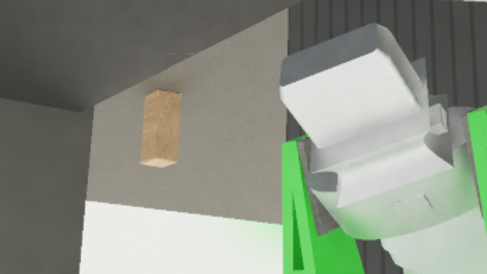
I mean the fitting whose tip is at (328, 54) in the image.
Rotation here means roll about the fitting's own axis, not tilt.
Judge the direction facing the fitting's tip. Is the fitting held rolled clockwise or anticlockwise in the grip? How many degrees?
18.2° anticlockwise
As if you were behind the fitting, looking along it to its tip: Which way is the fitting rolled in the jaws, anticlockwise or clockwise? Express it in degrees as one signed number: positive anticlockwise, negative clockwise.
-18.2
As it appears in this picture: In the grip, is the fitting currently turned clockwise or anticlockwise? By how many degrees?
18.2° anticlockwise
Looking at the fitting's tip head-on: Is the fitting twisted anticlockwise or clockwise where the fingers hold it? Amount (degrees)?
18.2° anticlockwise
